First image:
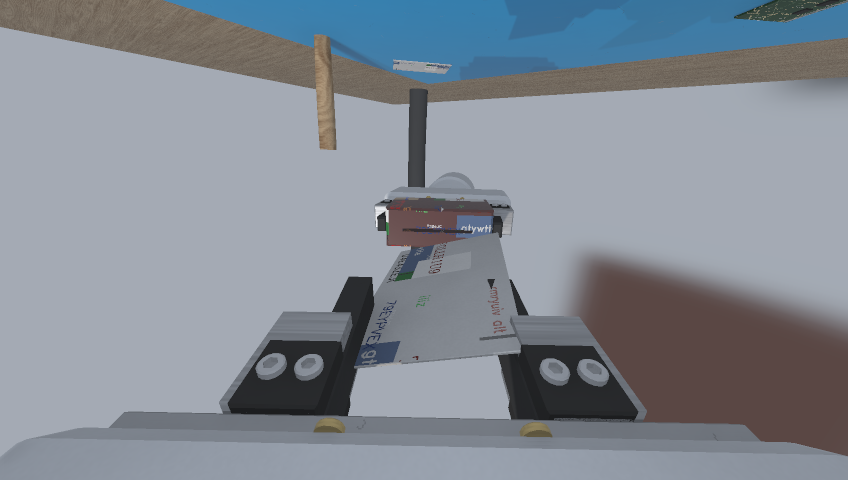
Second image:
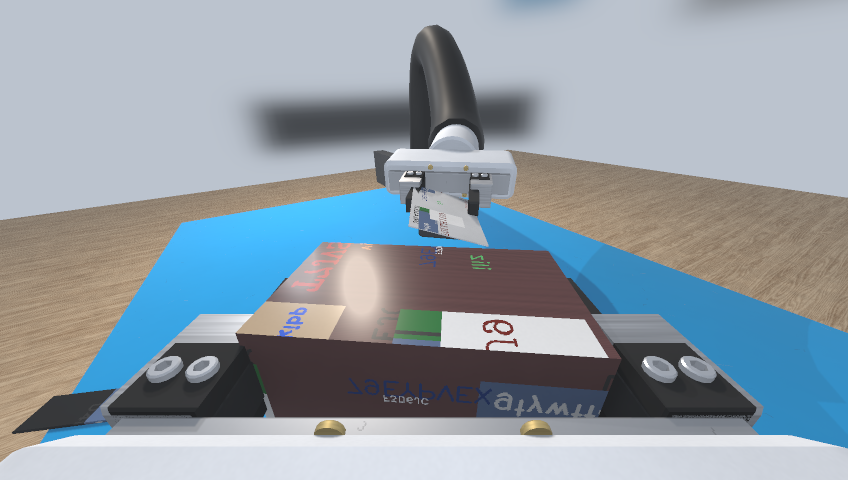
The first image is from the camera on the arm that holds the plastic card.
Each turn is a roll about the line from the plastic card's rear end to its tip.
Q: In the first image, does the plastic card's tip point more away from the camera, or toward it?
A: Away
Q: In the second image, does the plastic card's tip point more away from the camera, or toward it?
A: Toward
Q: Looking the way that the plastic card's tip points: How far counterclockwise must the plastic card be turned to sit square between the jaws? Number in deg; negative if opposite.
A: -16
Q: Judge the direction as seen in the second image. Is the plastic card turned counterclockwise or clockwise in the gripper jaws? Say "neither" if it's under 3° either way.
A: Clockwise
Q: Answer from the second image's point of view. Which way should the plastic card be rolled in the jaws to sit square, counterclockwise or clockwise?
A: Counterclockwise
